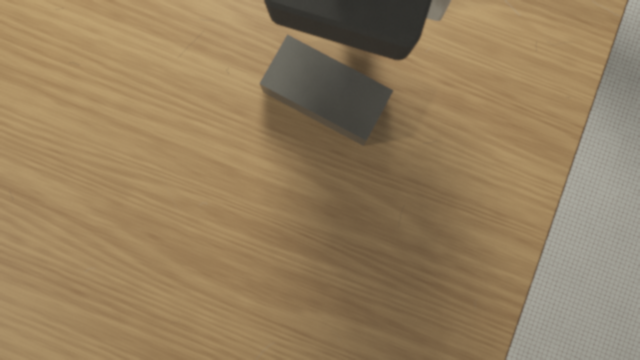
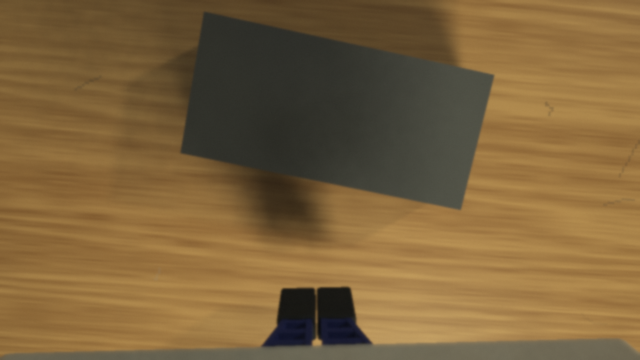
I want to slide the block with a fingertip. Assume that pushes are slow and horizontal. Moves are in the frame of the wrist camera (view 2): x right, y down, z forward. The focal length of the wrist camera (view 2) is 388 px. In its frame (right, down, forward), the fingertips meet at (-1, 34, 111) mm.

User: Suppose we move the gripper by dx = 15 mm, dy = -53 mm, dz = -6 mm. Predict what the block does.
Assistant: It slides, and turns counterclockwise by about 20° (seen from above).
